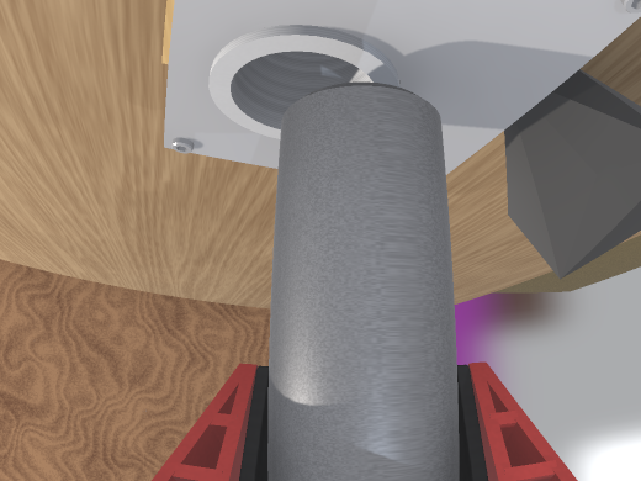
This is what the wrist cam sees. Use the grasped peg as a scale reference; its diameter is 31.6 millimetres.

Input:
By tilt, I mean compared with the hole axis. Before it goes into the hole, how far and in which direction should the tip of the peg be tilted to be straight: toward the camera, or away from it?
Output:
3° away from the camera
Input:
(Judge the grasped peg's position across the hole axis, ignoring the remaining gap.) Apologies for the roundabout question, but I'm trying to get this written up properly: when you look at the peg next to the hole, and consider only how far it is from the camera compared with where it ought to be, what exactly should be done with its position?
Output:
Move it farther from the camera
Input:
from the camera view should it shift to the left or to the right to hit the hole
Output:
to the left
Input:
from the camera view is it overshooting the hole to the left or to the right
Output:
to the right
